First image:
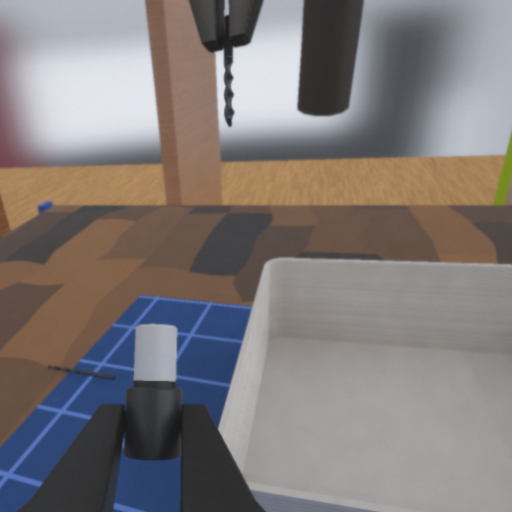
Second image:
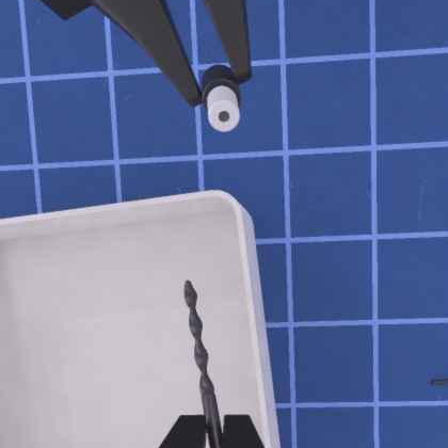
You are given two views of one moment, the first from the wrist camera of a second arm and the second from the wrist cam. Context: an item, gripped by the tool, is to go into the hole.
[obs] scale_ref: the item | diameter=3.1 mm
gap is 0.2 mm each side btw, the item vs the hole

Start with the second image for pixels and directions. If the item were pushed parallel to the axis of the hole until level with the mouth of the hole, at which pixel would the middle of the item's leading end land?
(188, 167)
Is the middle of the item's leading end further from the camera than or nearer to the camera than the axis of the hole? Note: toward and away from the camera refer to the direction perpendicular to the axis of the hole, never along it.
Further
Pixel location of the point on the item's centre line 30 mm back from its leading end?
(210, 405)
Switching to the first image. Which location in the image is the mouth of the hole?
(156, 326)
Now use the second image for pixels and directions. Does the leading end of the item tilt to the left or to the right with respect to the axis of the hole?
Left
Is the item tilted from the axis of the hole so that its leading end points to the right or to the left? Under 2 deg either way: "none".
Left
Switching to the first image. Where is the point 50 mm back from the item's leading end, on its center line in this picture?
(227, 19)
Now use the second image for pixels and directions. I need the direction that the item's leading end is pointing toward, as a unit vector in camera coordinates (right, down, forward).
[-0.21, -0.87, 0.44]
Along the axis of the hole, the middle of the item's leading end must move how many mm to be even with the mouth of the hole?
57 mm
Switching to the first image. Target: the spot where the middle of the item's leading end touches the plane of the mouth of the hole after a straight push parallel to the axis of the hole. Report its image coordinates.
(228, 332)
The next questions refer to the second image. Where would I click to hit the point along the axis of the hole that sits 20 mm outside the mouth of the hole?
(228, 147)
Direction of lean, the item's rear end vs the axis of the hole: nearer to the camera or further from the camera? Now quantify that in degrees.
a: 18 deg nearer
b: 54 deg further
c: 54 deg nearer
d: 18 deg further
d
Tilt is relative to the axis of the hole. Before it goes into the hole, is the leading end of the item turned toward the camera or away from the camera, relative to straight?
toward
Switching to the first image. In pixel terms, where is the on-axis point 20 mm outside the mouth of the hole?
(159, 241)
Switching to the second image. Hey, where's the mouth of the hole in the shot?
(224, 116)
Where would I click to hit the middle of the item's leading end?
(188, 283)
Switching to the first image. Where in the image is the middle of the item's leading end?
(229, 122)
